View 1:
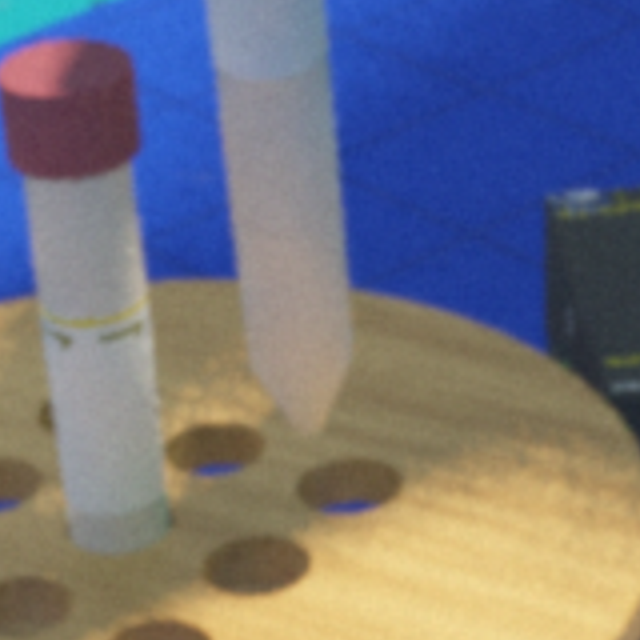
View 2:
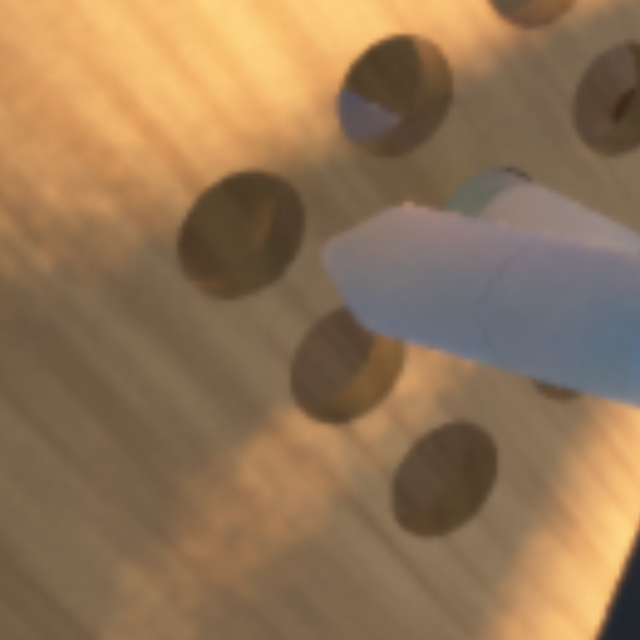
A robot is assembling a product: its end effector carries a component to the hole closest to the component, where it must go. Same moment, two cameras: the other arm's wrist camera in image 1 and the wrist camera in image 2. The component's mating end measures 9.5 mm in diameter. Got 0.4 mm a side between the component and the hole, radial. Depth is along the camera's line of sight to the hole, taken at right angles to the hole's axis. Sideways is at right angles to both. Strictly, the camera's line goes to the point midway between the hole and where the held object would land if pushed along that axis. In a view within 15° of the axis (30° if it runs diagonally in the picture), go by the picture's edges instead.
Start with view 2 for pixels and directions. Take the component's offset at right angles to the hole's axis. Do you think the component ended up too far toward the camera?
No
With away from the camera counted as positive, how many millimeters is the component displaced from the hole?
2.8 mm
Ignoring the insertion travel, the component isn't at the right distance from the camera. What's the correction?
Bring it closer to the camera.
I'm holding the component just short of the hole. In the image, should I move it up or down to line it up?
down
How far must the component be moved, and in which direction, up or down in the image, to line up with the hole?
2.4 mm down
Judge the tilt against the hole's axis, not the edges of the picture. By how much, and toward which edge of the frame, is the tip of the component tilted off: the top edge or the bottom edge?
9° toward the bottom edge
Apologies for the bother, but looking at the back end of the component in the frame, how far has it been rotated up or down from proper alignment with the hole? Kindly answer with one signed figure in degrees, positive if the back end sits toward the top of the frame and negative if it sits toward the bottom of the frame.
+9°
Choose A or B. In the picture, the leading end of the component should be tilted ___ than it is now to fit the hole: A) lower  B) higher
B
